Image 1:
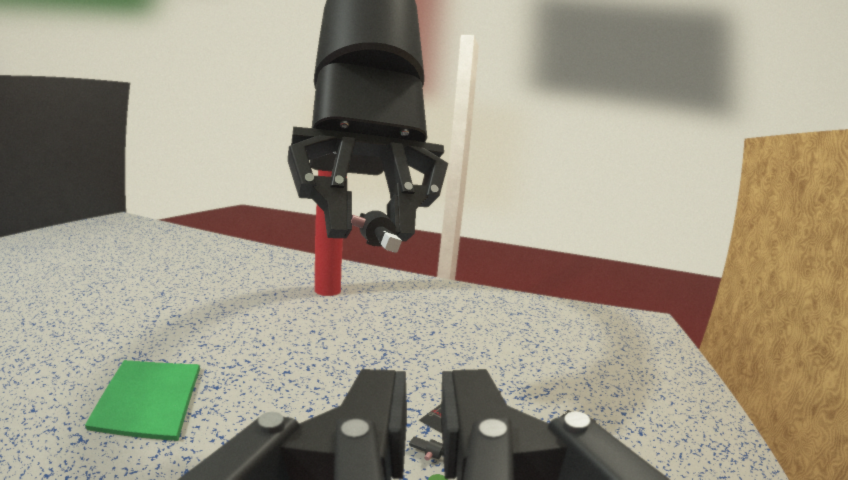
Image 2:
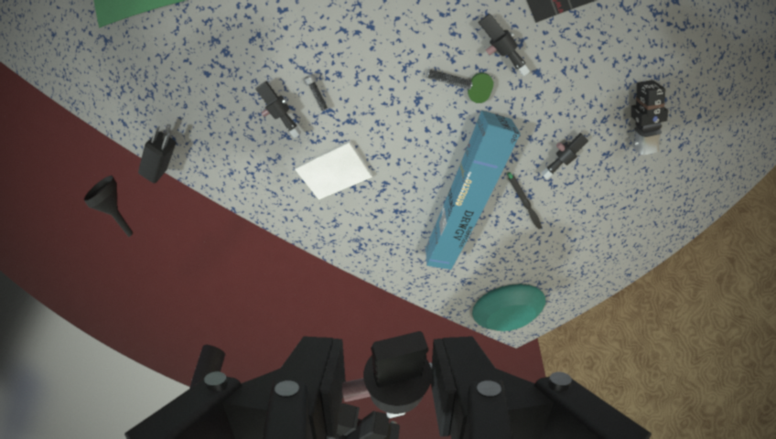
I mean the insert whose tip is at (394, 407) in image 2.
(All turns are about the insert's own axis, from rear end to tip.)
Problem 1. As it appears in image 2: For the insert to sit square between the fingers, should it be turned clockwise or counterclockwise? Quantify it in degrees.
Clockwise, 15°
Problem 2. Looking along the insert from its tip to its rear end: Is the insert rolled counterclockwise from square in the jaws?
No
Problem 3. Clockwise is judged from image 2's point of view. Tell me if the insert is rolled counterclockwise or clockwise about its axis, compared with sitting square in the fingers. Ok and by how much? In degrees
Counterclockwise, 15°
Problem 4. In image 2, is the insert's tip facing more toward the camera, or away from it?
Away
